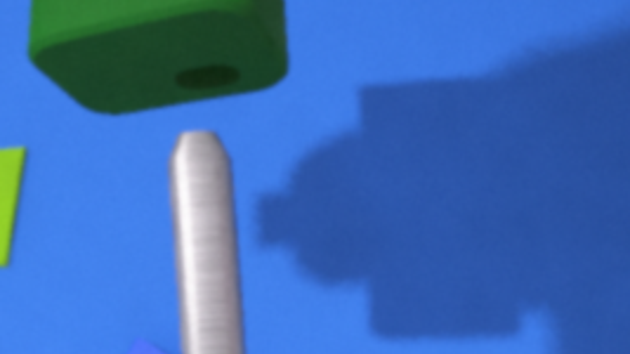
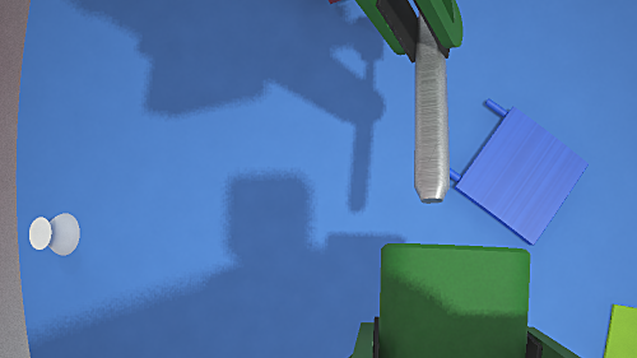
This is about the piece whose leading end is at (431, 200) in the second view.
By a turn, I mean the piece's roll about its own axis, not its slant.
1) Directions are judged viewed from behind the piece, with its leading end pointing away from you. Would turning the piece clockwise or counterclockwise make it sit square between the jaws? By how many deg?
Clockwise, 7.8°
